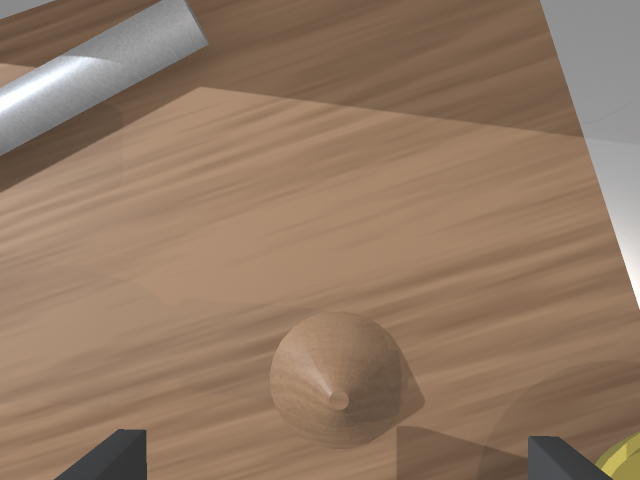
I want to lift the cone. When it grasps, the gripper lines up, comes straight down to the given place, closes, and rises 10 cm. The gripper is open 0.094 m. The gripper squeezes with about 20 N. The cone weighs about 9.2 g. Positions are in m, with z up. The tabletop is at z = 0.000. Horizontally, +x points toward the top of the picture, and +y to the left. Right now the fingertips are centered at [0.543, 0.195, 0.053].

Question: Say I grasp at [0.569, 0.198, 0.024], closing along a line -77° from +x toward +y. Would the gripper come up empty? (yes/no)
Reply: yes
